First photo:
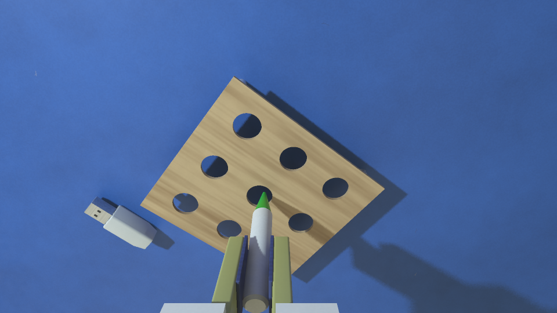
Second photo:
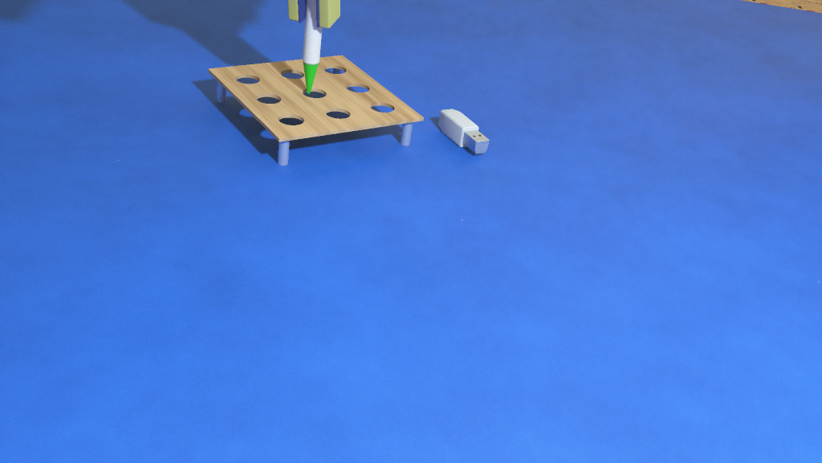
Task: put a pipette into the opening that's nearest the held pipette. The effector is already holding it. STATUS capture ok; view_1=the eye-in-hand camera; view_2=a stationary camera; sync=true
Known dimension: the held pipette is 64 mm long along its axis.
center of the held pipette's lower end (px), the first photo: [264, 193]
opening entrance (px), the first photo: [259, 196]
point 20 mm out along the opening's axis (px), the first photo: [256, 222]
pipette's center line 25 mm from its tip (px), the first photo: [261, 226]
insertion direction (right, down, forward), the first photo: [0.01, -0.46, 0.89]
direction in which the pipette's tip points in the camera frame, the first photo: [0.01, -0.46, 0.89]
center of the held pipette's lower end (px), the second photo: [308, 93]
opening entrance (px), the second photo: [314, 93]
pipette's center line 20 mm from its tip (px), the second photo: [311, 56]
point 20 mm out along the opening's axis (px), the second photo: [317, 56]
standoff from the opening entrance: 0.2 mm
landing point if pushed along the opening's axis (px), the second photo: [308, 93]
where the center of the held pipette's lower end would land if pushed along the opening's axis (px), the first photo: [264, 193]
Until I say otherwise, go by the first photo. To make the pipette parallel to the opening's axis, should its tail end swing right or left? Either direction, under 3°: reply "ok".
ok
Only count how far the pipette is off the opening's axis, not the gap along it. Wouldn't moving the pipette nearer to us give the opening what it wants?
No
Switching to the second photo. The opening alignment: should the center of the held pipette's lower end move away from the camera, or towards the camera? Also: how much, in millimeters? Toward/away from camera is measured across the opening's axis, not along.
0.9 mm away
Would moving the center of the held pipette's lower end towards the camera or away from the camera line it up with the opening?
away
